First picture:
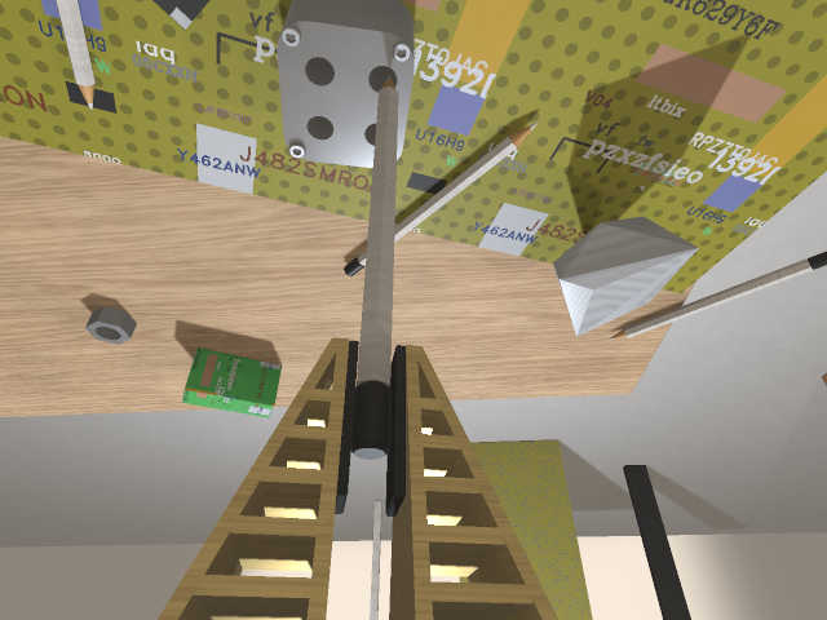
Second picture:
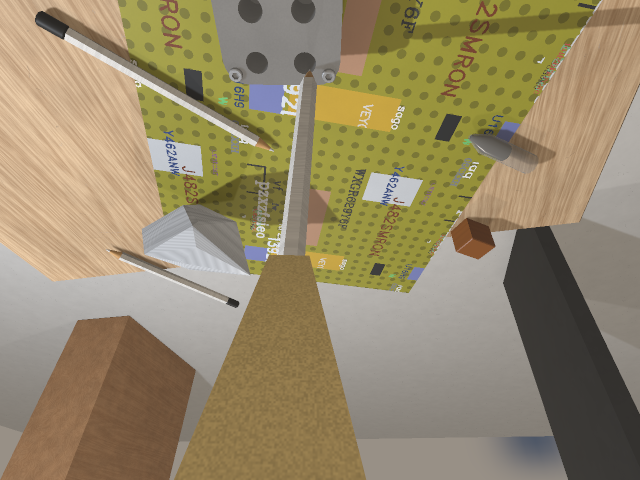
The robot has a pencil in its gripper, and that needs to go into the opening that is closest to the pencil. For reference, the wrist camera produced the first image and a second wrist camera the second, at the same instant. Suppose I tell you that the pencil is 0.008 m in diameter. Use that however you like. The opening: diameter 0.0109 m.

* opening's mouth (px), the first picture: (382,80)
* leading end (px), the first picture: (389,77)
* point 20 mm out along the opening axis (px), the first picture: (380,108)
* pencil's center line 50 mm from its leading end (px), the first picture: (385,158)
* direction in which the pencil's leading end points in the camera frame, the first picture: [0.00, -0.79, 0.61]
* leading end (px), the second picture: (309,70)
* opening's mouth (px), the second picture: (304,63)
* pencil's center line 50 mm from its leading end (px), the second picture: (304,129)
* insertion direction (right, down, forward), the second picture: [0.04, -0.77, 0.64]
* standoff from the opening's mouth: 2.2 mm
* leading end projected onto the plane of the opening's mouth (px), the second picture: (310,68)
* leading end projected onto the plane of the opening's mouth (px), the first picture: (389,74)
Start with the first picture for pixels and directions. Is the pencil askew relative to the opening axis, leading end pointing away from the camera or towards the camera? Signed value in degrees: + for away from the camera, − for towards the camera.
0
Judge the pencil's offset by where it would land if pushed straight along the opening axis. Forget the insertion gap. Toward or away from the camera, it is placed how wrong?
Too much toward the camera
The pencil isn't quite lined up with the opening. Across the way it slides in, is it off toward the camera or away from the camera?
toward
